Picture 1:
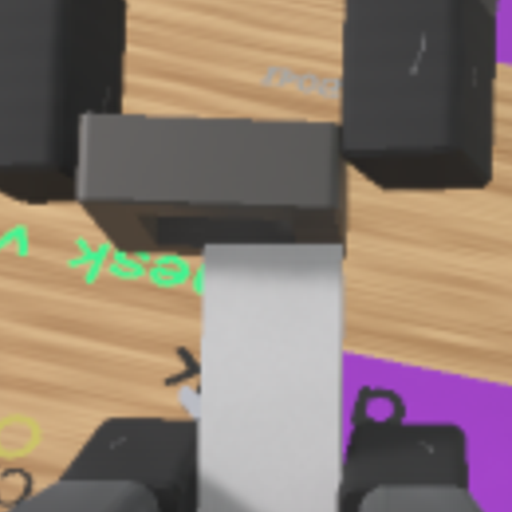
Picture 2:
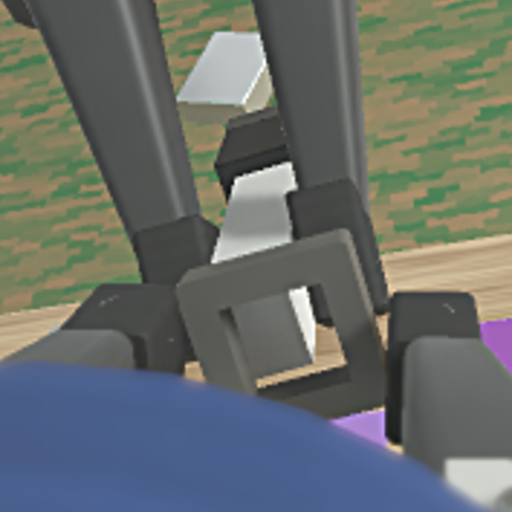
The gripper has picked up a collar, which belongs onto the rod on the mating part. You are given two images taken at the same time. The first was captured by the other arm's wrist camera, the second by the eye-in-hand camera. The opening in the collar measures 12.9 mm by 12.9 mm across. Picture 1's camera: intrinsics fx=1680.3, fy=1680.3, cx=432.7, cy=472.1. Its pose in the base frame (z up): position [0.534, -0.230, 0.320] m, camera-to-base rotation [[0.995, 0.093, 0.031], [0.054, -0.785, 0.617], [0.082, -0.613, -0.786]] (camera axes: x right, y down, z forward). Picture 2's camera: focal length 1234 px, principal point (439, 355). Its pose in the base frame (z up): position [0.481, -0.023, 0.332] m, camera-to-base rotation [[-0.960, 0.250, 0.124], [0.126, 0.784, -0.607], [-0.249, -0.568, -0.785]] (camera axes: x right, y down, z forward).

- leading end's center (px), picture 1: (220, 233)
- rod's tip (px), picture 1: (276, 263)
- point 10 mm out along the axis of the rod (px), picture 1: (278, 155)
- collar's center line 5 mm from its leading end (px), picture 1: (222, 177)
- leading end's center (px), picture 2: (291, 328)
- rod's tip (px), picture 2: (256, 336)
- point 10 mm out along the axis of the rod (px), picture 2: (251, 368)
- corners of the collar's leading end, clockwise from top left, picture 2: (182, 271), (348, 226), (395, 384), (236, 426)
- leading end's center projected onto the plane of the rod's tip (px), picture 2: (291, 321)
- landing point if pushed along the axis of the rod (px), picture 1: (219, 260)
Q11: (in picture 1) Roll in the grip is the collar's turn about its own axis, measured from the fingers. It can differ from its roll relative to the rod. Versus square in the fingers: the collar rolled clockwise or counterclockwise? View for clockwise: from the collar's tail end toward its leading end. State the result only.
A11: counterclockwise
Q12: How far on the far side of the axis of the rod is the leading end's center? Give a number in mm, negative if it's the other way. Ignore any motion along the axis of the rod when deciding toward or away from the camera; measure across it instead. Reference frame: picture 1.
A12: -0.3
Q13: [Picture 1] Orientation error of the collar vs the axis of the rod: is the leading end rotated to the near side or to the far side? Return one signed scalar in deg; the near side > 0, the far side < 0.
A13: -6
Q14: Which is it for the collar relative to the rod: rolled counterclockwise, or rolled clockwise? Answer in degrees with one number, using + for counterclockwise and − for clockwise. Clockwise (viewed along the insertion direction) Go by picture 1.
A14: -1
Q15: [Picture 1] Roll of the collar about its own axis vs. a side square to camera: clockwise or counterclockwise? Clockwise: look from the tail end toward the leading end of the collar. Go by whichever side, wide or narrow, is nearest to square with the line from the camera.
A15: clockwise
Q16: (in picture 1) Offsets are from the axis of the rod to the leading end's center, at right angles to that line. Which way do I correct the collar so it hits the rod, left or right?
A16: right
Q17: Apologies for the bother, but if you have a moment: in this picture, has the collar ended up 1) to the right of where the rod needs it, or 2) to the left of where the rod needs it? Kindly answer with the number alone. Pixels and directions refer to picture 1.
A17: 2
